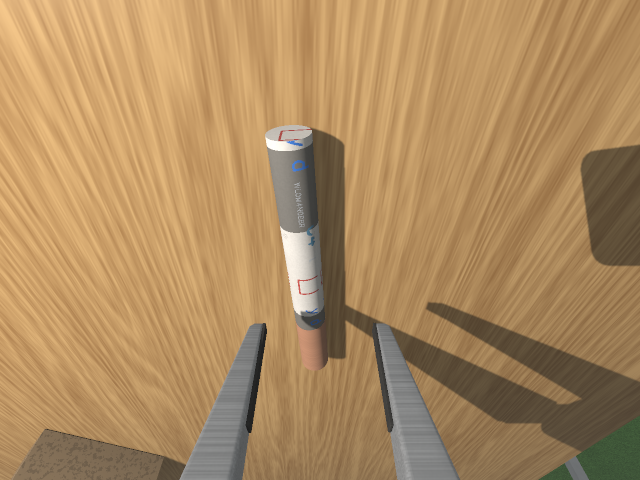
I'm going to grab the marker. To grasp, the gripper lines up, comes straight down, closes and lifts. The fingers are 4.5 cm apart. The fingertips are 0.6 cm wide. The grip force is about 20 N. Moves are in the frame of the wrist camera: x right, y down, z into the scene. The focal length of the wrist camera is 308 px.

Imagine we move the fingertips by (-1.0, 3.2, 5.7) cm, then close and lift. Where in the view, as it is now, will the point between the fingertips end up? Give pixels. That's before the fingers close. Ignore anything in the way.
(303, 352)

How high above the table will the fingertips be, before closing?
0.8 cm

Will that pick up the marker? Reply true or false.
true

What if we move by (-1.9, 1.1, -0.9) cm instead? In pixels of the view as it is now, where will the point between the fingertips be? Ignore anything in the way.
(272, 361)

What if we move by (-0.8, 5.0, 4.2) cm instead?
(305, 393)

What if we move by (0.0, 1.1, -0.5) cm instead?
(319, 357)

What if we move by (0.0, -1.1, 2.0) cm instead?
(319, 293)
